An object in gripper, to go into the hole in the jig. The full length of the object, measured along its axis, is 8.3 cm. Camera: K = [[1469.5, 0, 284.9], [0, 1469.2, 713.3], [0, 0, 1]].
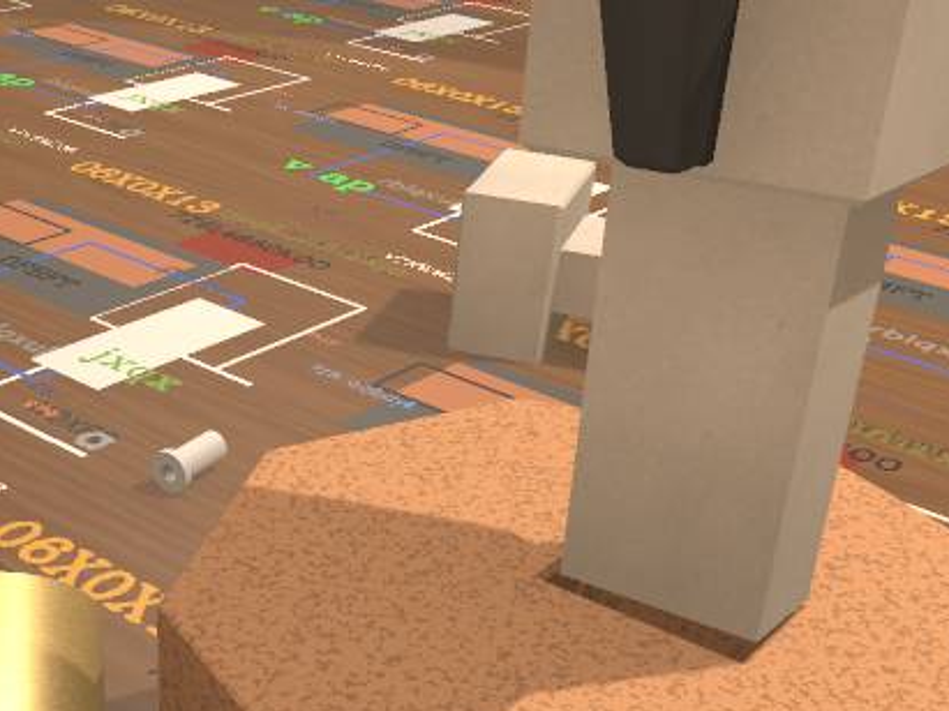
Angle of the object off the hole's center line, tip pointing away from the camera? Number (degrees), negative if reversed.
-4.2
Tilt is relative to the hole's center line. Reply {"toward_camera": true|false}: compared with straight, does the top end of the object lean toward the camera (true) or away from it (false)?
{"toward_camera": false}
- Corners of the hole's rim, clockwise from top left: [542, 576], [604, 531], [797, 606], [742, 659]
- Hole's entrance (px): [668, 591]
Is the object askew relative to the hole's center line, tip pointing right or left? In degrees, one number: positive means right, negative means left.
2.5
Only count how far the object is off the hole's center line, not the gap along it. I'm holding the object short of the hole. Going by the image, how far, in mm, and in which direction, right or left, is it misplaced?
1.6 mm, right
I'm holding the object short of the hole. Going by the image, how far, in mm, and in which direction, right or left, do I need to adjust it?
1.6 mm, left
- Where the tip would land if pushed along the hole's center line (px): [680, 595]
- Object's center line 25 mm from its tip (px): [713, 414]
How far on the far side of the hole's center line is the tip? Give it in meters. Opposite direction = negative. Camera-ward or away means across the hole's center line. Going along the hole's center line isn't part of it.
-0.0006
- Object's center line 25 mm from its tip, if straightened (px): [720, 421]
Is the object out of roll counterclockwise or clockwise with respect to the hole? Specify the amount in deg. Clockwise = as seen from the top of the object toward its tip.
Clockwise, 0.6 degrees
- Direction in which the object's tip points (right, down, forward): [-0.02, 0.85, 0.53]
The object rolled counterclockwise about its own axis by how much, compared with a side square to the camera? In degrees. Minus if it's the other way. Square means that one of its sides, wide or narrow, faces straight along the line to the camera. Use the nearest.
-22.8
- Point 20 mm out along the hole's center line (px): [697, 462]
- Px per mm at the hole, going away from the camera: 3.6
